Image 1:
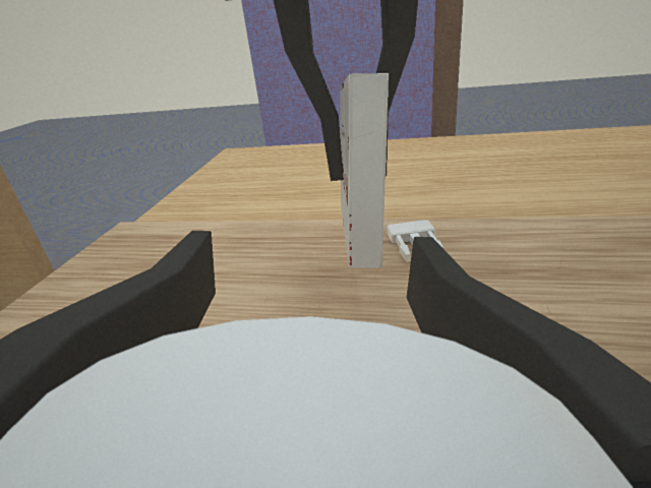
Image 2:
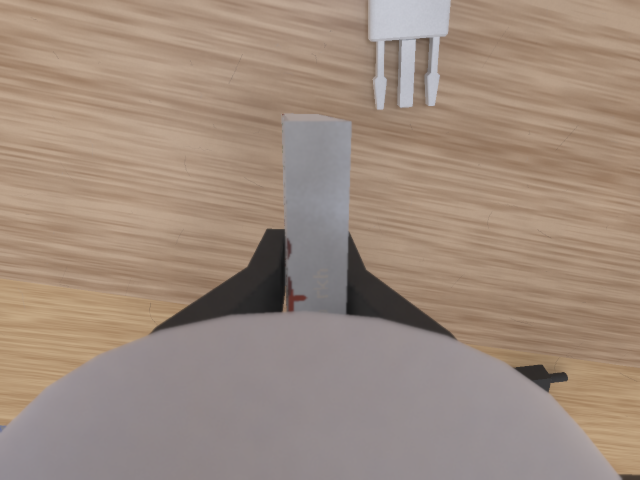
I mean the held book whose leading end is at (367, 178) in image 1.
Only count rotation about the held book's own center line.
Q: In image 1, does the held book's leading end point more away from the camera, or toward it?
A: Toward
